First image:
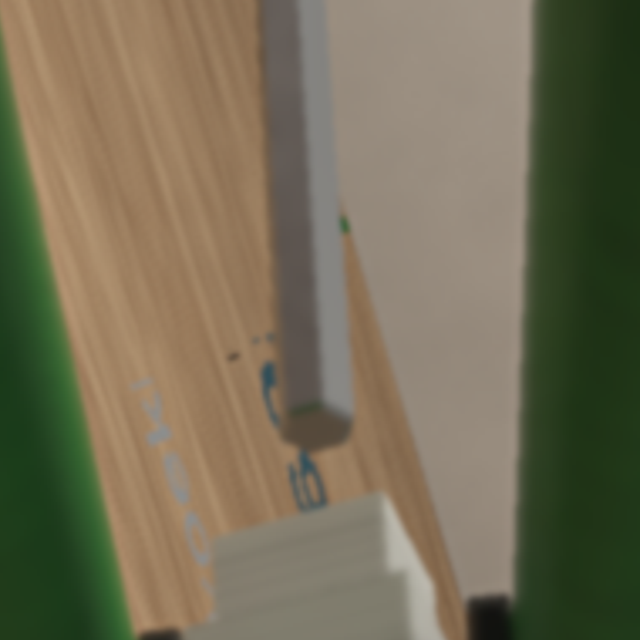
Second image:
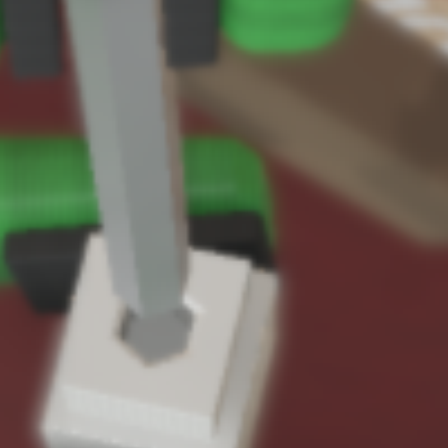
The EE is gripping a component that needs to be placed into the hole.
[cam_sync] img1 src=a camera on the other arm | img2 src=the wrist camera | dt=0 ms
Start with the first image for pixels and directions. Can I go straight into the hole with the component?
Yes. It's lined up and straight, so slide it straight in.
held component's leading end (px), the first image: (316, 431)
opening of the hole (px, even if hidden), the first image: (324, 562)
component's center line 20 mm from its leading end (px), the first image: (301, 193)
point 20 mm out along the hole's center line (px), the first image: (308, 312)
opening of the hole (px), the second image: (156, 323)
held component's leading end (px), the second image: (151, 282)
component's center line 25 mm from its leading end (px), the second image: (137, 161)
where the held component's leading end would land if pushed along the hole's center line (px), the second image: (156, 324)
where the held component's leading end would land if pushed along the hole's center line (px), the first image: (324, 562)
